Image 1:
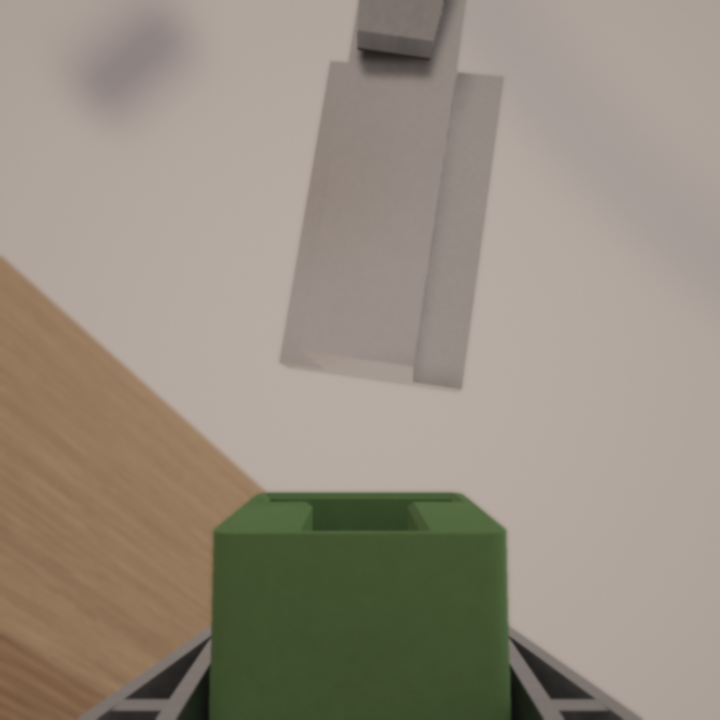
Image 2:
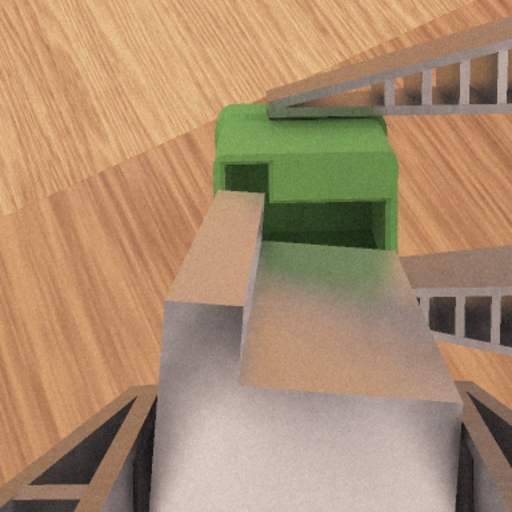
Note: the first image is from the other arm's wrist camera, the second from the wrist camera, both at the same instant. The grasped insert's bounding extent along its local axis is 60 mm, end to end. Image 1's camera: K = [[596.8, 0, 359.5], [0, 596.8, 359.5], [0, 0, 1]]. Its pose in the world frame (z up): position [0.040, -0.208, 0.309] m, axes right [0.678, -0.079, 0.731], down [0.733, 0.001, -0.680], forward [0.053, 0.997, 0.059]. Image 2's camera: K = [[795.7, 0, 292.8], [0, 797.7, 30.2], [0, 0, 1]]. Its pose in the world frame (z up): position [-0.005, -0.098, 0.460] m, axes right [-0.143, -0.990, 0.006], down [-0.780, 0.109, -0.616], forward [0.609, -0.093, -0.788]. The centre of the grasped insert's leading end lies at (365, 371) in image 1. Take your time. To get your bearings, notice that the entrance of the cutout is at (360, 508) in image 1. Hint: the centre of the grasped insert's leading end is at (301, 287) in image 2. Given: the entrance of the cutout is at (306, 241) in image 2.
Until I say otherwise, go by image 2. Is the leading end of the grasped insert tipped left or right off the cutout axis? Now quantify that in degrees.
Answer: 1° right

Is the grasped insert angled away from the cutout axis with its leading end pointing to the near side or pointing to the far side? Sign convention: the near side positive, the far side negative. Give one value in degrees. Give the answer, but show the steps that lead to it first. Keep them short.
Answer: If it were straight, the grasped insert would be seen about 27° from end-on
It's seen about 18° from end-on
Its back end leans 27 - 18 = 9° to the near side, so its leading end points to the far side
So: -9

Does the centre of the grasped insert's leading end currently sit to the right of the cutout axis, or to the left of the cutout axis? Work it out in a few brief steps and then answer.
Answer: Leading end at (301, 287), cutout at (306, 241)
Gap along the axis ≈ 22.4 mm
Pushed straight in, it lands at (297, 237)
Its miss has a component of 8.5 px left
Scale that way ≈ 4.67 px/mm
Offset = 8.5 / 4.67 = 1.8 mm
So: left

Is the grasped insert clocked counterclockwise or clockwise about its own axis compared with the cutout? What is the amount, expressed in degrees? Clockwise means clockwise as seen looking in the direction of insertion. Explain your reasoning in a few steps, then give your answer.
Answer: Across its leading end, its midline runs from (211, 280) to (392, 294)
Matched to the cutout, that would run from (211, 288) to (392, 285)
So it's rolled about 5° clockwise
So: 5° clockwise
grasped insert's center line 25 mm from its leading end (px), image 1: (387, 228)
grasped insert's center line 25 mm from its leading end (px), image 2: (302, 339)
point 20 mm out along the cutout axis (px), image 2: (311, 285)
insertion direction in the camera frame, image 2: [-0.03, -0.15, 0.99]
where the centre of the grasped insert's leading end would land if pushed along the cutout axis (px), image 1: (365, 506)
